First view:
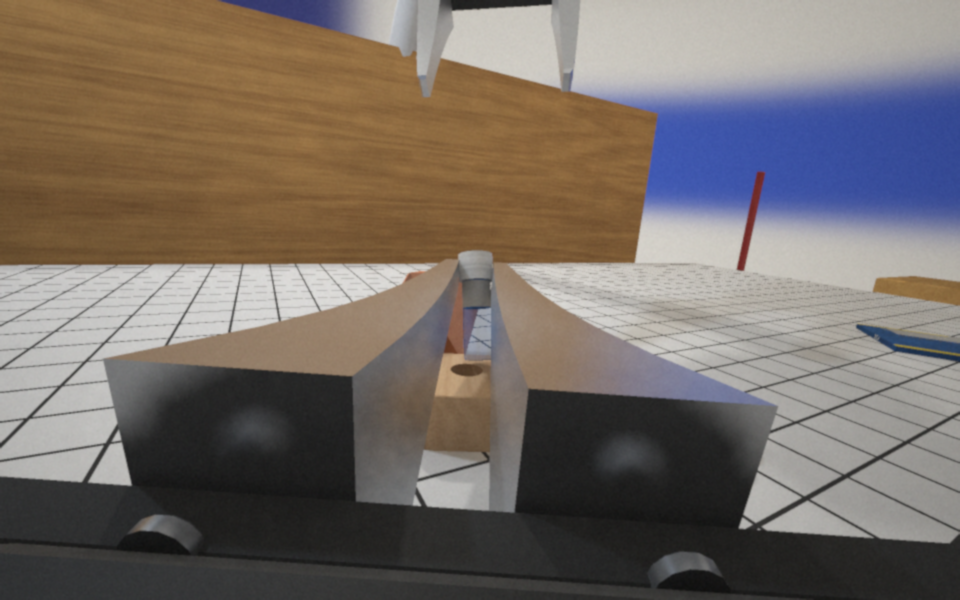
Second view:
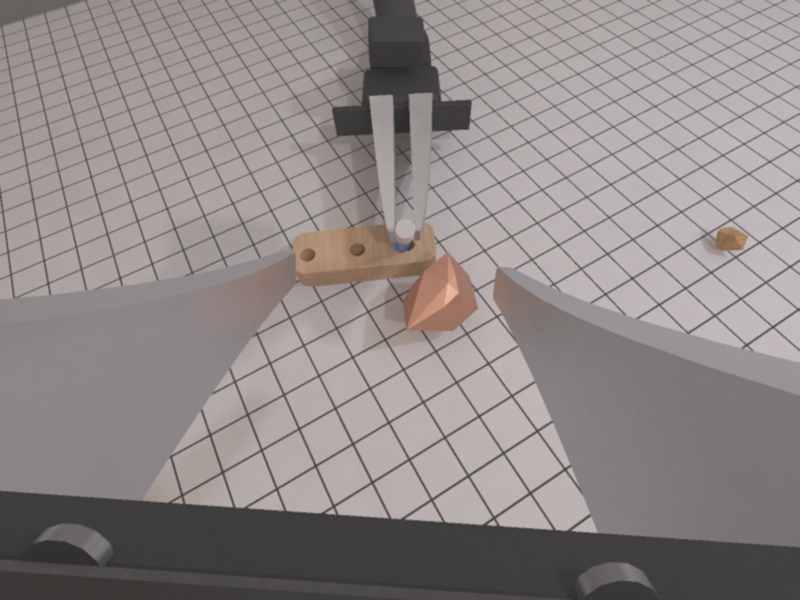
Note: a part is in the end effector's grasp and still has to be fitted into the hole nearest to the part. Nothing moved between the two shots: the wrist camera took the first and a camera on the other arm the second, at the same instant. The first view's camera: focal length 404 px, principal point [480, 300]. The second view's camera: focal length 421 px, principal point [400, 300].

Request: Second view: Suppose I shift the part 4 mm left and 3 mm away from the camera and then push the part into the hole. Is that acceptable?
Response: Not yet. That move goes the wrong way. Tilt the part's top 5° left and 20° away from the camera, pivoting on its tip. Shift the part 4 mm right and 3 mm away from the camera. Then push it straight in.
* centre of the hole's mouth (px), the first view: [466, 369]
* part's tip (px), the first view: [478, 360]
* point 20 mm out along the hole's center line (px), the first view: [470, 314]
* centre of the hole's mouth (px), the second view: [406, 244]
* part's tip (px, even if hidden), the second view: [401, 246]
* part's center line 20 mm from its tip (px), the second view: [403, 237]
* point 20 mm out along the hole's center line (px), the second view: [405, 227]
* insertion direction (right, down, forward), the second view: [0.05, 0.48, 0.88]
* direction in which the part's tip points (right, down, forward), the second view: [-0.06, 0.15, 0.99]
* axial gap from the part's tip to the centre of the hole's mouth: 3 mm
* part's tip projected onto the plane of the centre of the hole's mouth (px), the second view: [401, 248]
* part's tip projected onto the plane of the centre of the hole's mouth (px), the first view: [478, 367]

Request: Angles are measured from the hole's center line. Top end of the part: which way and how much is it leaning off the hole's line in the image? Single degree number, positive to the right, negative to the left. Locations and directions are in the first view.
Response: -6°
